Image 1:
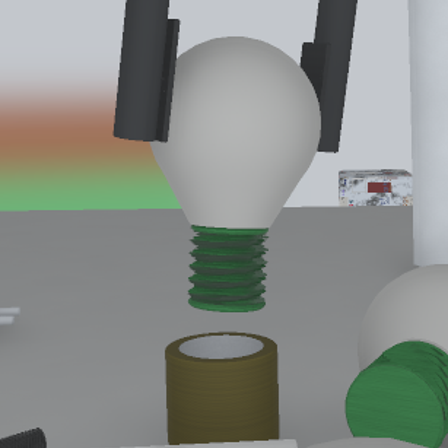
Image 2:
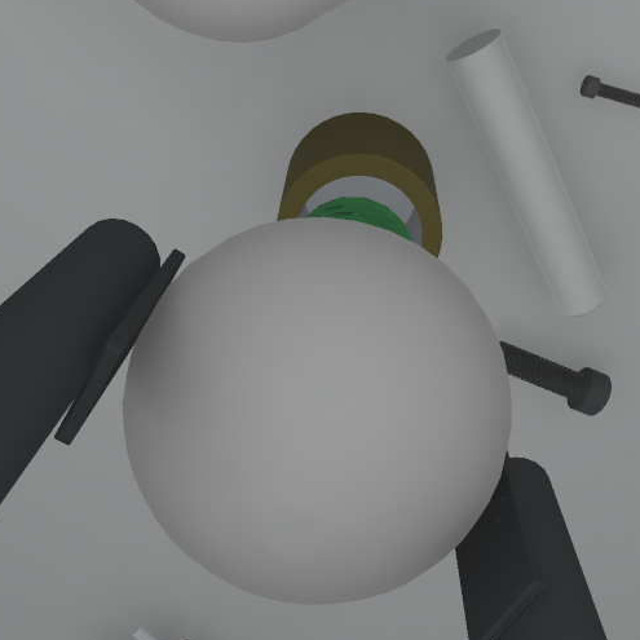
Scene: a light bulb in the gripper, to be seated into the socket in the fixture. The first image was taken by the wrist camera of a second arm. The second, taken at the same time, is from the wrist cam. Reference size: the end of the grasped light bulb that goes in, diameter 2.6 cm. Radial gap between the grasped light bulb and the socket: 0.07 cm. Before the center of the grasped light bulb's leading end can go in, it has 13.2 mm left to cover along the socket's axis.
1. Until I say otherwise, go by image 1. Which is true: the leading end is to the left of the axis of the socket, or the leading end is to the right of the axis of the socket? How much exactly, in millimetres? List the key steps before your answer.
Leading end at (226, 305), socket at (221, 346)
Gap along the axis ≈ 13.2 mm
Pushed straight in, it lands at (227, 346)
Its miss has a component of 6.2 px right
Scale that way ≈ 3.09 px/mm
Offset = 6.2 / 3.09 = 2.0 mm
So: Right, 2.0 mm

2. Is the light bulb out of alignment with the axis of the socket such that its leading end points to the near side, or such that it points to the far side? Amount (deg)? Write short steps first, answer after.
If it were straight, the light bulb would be seen about 77° from end-on
It's seen about 80° from end-on
Its tail end leans 80 - 77 = 3° to the far side, so its leading end points to the near side
So: Near side, 3°

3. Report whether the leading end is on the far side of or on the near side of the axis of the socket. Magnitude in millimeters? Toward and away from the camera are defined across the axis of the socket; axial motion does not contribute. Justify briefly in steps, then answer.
Image 1: leading end at (226, 305), socket at (221, 346)
Image 2: leading end at (353, 255), socket at (359, 236)
Let g be the gap along the axis, d the offset away from image 1's camera, and s the offset to the right in image 1
s ≈ 2.0 mm
In image 1 it looks 12.8 mm out along the axis: 0.96 g + 0.27 d = 12.8
In image 2 it looks -1.0 mm across the axis (right is positive): -0.89 d - 0.46 s = -1.0
Solving: g = 13.3 mm, d = 0.1 mm
So: Far side, 0.1 mm
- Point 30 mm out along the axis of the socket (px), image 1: (218, 254)
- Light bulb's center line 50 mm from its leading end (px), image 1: (233, 150)
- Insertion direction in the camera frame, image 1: [0.03, 1.00, 0.05]
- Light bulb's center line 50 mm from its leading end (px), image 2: (326, 380)
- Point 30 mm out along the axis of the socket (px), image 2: (358, 302)
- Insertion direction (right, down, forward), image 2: [-0.01, -0.57, 0.82]
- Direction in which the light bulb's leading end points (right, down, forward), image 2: [0.06, -0.54, 0.84]
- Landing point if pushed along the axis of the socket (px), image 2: (354, 229)
